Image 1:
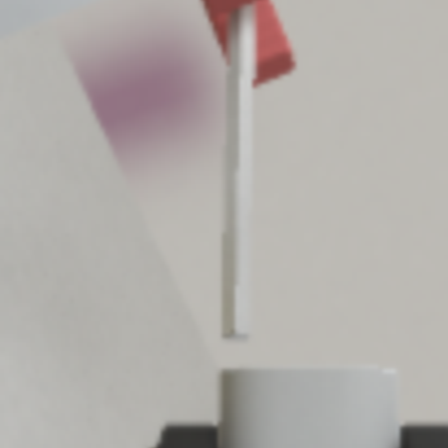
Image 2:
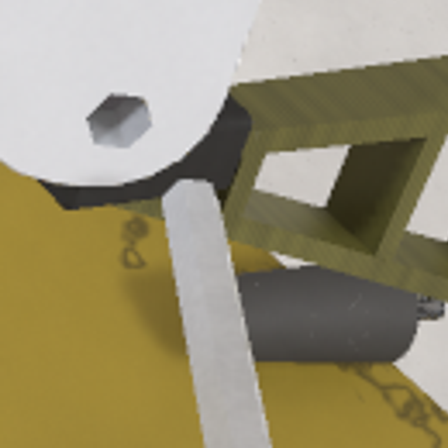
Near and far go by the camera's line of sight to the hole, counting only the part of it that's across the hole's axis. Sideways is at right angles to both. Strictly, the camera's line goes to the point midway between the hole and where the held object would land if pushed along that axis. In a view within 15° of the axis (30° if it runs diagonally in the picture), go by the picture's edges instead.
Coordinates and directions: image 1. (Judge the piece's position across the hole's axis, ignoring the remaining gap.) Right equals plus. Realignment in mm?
3.7 mm
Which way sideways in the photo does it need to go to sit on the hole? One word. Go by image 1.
right
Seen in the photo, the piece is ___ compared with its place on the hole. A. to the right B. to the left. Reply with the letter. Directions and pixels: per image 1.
B
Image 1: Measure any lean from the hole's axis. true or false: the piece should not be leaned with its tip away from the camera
false
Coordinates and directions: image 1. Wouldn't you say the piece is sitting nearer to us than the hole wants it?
Yes
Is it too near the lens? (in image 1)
Yes
